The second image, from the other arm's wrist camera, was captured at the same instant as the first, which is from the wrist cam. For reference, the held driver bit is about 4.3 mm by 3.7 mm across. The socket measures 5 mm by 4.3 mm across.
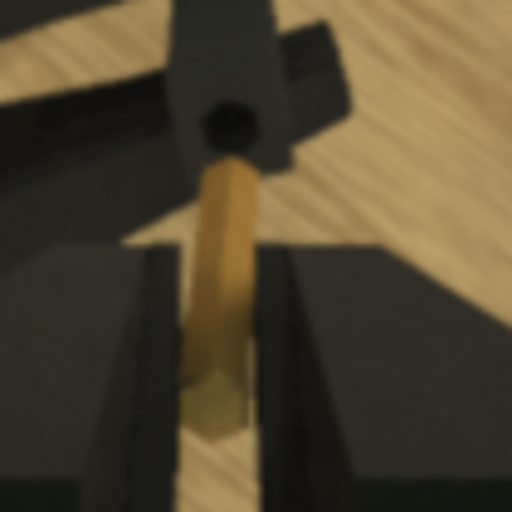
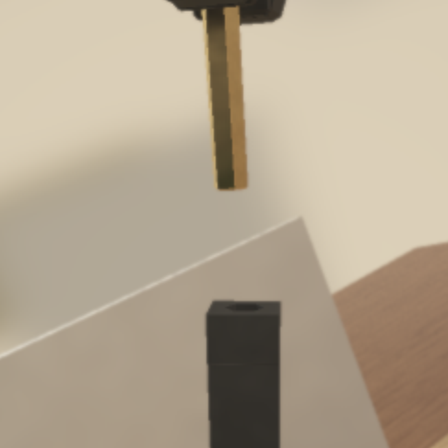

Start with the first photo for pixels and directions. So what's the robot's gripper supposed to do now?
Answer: Tilt the held driver bit's back end 2° right, pivoting on its tip. Turn it 14° counterclockwise, as seen from its back end. Shift the held driver bit 1.4 mm to the far side. Then slide it straight in.
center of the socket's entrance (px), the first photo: (230, 128)
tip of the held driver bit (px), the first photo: (231, 185)
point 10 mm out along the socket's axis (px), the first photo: (232, 179)
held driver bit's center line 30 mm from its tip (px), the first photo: (213, 393)
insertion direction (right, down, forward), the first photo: [0.00, -0.28, 0.96]
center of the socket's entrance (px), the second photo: (244, 307)
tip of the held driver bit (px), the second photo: (231, 189)
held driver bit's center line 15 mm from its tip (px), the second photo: (222, 50)
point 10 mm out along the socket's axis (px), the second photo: (243, 226)
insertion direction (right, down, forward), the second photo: [0.01, 0.95, 0.31]
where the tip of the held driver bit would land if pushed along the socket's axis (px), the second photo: (233, 307)
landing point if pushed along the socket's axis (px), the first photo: (228, 111)
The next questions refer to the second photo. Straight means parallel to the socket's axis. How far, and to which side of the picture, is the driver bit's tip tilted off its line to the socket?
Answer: 2° to the right
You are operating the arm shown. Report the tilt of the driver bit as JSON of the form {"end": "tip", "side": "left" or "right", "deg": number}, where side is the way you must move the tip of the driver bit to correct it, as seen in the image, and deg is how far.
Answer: {"end": "tip", "side": "left", "deg": 2}
